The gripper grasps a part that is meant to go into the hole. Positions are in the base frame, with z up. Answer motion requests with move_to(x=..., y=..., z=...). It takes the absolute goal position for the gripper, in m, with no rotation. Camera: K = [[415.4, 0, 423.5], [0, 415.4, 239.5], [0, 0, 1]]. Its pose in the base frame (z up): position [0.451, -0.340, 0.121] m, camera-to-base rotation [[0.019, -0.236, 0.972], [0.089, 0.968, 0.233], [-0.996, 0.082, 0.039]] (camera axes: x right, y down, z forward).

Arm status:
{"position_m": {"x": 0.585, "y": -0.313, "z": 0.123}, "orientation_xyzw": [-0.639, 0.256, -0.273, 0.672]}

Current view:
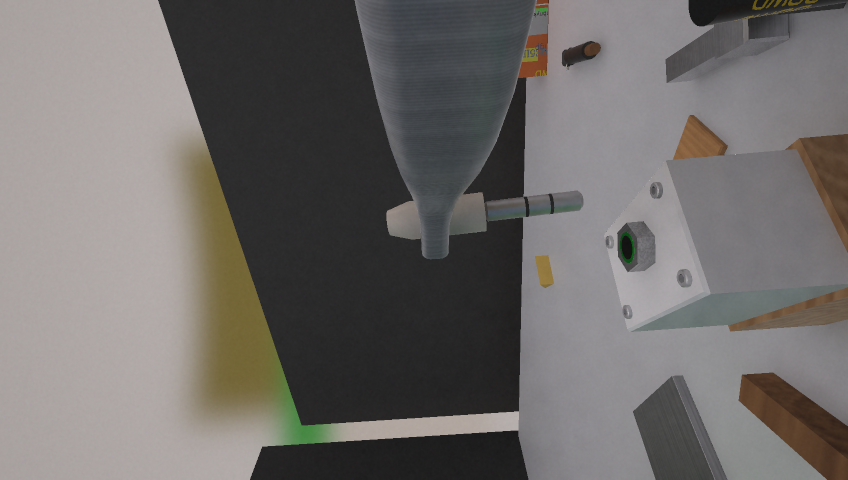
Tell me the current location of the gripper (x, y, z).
{"x": 0.585, "y": -0.313, "z": 0.123}
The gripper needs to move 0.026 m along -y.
move_to(x=0.585, y=-0.339, z=0.123)
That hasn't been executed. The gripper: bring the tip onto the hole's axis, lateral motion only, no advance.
move_to(x=0.573, y=-0.300, z=0.123)
